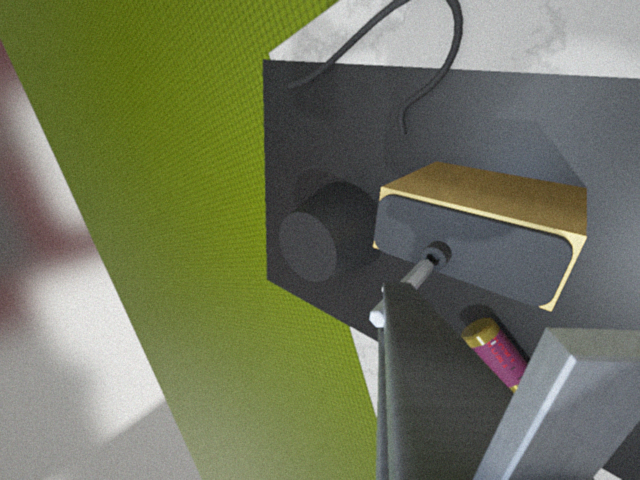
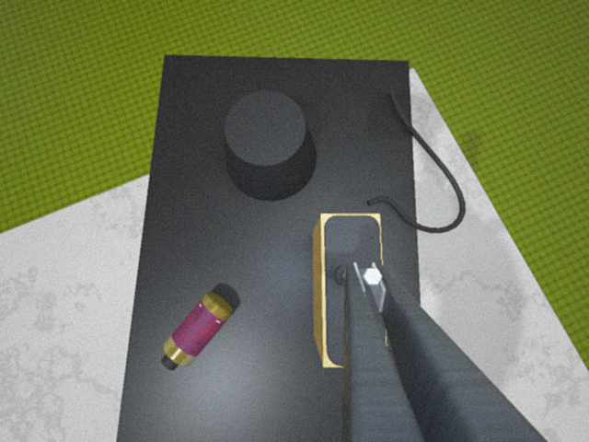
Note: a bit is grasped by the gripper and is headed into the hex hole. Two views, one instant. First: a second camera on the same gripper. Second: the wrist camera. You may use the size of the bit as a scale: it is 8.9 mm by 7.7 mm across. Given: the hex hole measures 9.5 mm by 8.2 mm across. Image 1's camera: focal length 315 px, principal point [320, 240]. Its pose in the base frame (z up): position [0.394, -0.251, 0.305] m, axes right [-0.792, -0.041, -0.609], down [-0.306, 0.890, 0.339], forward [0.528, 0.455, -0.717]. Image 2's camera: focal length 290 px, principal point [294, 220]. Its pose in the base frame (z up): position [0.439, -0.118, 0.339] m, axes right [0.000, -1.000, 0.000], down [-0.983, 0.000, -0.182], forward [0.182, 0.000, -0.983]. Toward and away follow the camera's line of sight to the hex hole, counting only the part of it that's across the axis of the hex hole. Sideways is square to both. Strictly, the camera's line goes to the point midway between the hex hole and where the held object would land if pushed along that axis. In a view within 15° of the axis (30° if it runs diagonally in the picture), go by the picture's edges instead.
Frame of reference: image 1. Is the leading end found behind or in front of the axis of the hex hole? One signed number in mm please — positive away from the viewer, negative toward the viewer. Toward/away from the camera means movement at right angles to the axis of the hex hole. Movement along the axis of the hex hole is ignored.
0.2
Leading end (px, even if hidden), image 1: [426, 265]
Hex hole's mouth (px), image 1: [432, 259]
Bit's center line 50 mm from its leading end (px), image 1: [388, 307]
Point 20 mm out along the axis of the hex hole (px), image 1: [420, 272]
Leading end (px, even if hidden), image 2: [349, 275]
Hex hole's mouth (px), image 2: [346, 275]
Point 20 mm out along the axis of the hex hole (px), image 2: [352, 276]
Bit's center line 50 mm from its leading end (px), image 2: [367, 276]
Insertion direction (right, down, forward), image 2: [0.00, 0.18, 0.98]
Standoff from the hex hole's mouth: 9.2 mm
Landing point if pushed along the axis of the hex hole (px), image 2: [346, 275]
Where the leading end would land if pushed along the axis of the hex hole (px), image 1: [432, 259]

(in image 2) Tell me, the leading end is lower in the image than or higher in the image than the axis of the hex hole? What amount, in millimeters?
Higher, 0.1 mm
